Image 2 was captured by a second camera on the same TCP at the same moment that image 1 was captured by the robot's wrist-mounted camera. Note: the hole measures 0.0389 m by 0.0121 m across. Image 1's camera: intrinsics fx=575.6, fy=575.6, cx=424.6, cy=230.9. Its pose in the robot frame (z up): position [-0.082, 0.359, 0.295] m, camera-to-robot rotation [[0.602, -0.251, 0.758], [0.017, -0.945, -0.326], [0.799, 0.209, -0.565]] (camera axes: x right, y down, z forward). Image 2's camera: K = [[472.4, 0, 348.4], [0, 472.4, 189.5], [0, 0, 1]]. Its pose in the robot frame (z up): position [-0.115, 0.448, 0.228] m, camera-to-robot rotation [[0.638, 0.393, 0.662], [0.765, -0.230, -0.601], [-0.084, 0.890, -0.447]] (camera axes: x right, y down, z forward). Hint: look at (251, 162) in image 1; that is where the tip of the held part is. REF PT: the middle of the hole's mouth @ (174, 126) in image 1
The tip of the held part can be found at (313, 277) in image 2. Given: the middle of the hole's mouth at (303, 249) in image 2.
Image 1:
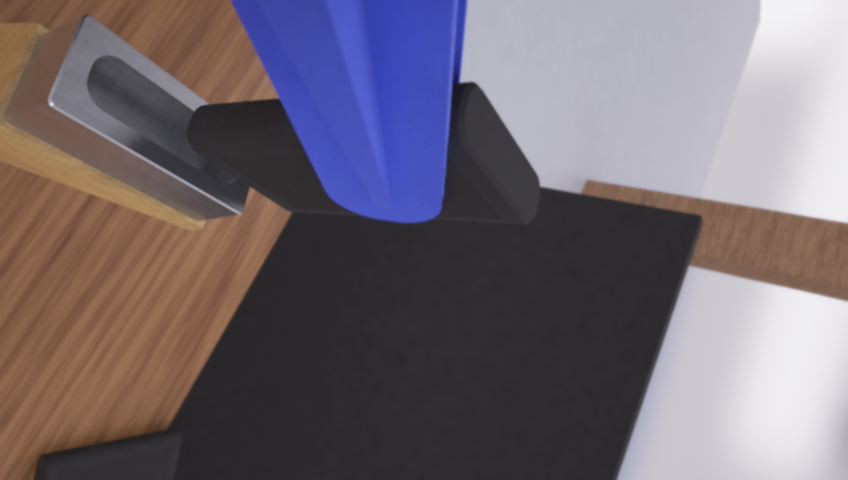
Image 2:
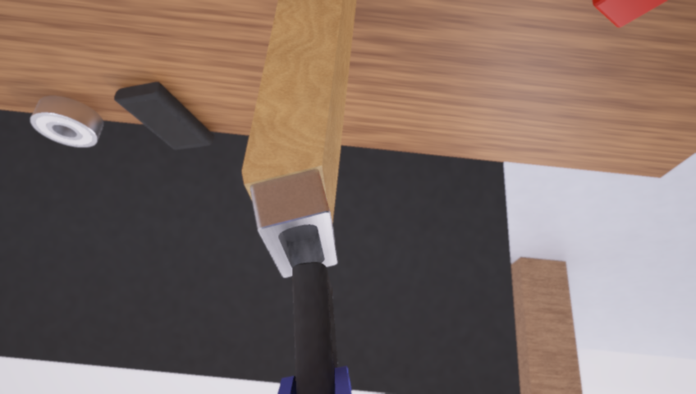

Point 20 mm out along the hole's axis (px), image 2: (317, 309)
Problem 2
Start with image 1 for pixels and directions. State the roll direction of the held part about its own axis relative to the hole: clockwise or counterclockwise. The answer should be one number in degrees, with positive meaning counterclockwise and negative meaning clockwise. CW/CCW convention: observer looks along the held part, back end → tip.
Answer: 0
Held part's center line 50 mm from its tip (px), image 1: (435, 161)
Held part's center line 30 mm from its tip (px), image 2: (318, 367)
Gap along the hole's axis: 4 mm
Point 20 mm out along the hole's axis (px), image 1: (243, 106)
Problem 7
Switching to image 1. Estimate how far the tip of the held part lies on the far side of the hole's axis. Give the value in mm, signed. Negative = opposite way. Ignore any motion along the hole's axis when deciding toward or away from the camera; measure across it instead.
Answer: 14
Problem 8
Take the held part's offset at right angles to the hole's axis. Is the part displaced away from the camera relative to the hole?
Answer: Yes
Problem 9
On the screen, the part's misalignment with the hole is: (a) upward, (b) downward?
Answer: (b) downward
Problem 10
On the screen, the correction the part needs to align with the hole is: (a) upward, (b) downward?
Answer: (a) upward
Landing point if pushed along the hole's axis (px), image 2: (310, 266)
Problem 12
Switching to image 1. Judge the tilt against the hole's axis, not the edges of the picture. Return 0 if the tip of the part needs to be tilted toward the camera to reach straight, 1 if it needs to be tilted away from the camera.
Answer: 0
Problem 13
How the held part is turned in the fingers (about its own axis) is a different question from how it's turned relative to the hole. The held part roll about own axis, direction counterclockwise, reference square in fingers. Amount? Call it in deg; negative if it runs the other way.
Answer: 0
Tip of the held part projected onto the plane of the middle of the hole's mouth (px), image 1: (238, 165)
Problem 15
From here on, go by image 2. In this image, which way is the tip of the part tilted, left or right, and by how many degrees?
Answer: Right, 10 degrees
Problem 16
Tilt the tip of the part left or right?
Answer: Left
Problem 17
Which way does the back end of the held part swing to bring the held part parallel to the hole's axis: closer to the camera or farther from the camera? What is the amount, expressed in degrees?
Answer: Closer, 1°
